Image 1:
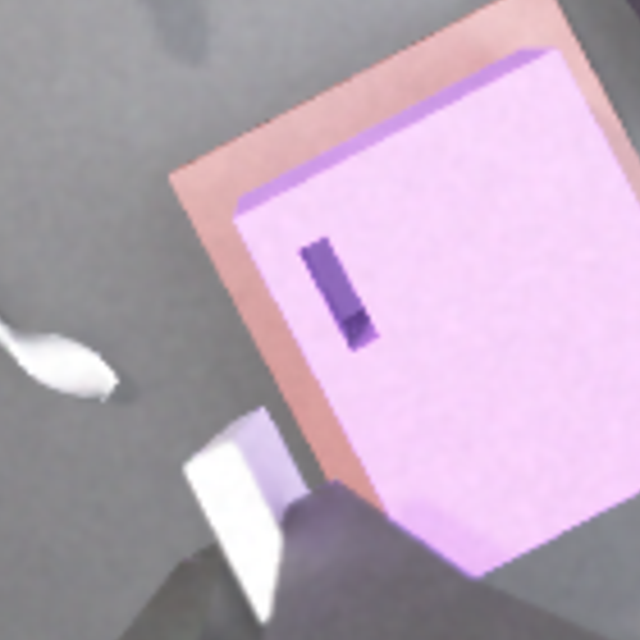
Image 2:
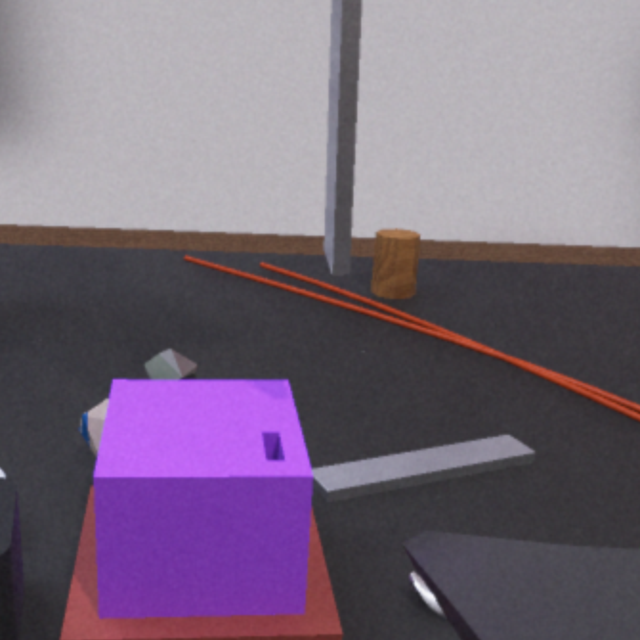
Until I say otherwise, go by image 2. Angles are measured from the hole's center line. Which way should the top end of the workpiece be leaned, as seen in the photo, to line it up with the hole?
Right
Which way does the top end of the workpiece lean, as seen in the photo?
Left
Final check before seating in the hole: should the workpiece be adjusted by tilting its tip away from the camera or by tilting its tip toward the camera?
It should be adjusted by tilting its tip 9° toward the camera.
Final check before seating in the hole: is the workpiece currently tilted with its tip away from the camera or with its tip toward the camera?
It is tilted with its tip 9° away from the camera.
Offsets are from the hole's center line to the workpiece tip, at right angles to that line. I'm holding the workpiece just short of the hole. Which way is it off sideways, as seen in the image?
Right.
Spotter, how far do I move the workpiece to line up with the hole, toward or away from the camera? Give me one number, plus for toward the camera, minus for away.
+11.9 mm
